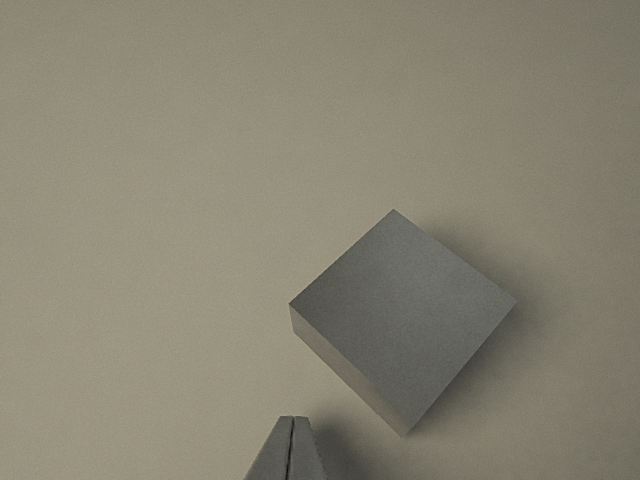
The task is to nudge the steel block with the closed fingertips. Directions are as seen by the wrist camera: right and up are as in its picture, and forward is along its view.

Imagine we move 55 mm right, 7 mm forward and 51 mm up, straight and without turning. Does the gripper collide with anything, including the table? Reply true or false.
true
